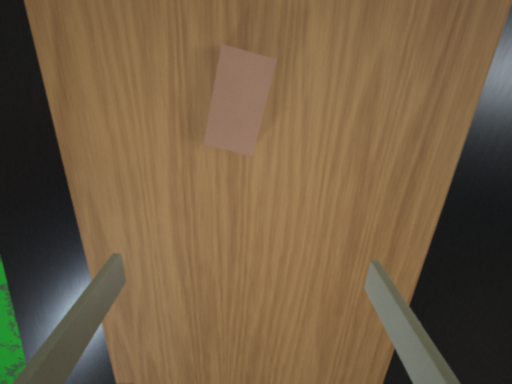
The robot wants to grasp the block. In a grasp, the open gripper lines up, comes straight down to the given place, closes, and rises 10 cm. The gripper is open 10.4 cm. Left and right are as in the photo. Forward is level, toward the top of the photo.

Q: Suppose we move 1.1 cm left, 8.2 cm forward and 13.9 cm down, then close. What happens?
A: It's held firmly, and lifts cleanly.
